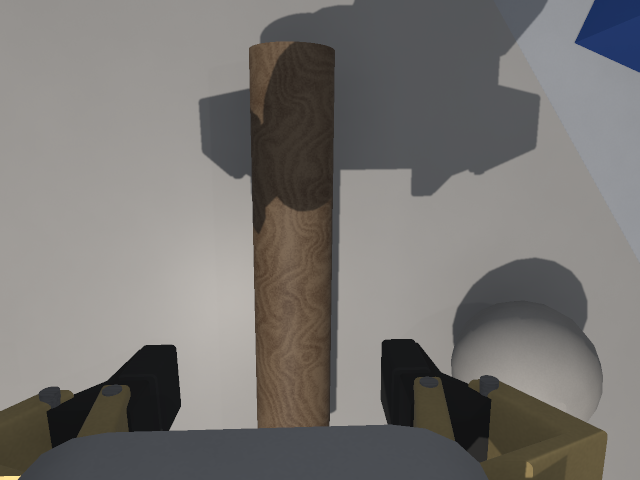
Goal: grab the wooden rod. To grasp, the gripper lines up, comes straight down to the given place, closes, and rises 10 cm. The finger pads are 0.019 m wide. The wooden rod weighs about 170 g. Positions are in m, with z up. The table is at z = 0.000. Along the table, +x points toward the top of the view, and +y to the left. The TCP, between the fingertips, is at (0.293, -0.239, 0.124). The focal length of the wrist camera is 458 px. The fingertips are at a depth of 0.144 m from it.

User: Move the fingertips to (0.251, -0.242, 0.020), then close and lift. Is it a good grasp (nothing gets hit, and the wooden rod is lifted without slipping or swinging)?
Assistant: Yes.
